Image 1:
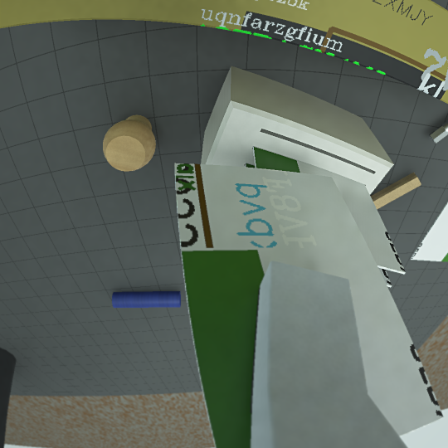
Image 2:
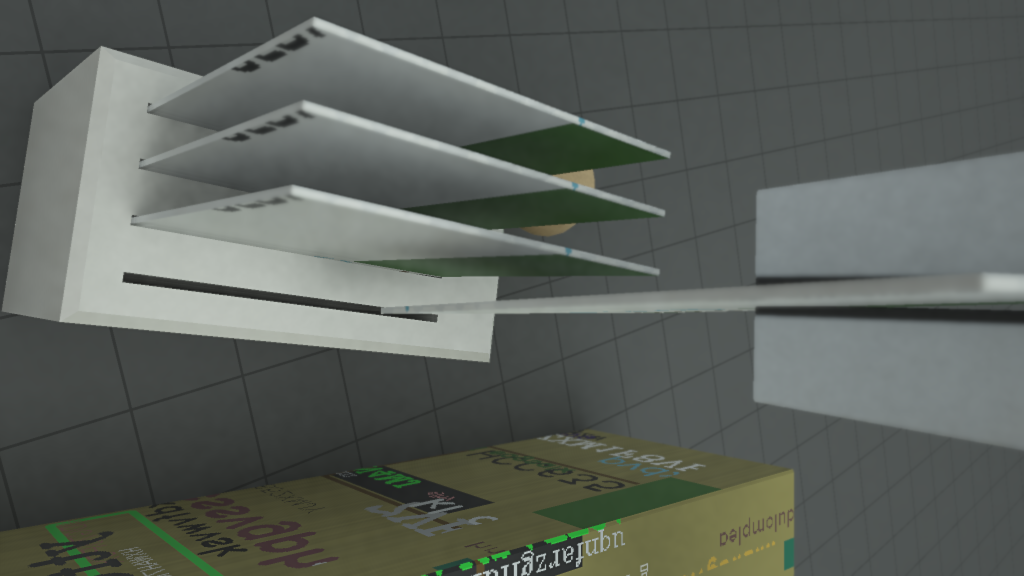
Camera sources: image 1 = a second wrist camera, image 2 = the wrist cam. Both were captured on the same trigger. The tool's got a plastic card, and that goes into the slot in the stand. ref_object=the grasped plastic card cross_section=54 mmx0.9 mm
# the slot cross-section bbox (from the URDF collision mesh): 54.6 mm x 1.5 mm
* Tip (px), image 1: x=259, y=169
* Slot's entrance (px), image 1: x=323, y=151
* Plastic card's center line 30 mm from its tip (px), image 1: x=282, y=238
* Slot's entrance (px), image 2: x=301, y=300
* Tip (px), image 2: x=535, y=310
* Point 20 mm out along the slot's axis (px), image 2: x=363, y=303
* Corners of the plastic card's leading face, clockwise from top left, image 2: x=389, y=307, x=655, y=307, x=655, y=312, x=389, y=313
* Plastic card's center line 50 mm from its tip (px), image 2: x=785, y=301
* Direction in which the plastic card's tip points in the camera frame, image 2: [-0.52, 0.04, 0.85]
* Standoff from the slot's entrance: 25.0 mm
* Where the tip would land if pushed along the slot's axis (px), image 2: x=446, y=306
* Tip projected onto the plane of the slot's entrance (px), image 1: x=254, y=134

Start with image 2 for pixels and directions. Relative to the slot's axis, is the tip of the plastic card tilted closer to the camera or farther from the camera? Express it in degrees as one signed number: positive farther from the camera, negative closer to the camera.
8.7

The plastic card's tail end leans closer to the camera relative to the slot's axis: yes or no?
Yes

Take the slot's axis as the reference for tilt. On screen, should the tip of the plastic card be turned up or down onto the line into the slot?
up

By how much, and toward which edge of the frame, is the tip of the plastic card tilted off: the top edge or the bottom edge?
2.4° toward the bottom edge

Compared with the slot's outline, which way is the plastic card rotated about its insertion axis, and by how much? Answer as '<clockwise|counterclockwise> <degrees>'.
counterclockwise 6.7

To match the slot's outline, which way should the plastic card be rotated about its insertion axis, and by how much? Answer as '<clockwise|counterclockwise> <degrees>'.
clockwise 6.7

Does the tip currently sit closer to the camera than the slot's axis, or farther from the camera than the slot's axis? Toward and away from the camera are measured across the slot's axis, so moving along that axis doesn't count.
Farther

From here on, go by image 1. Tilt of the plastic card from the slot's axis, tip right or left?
Left

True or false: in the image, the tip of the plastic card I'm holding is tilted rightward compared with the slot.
False
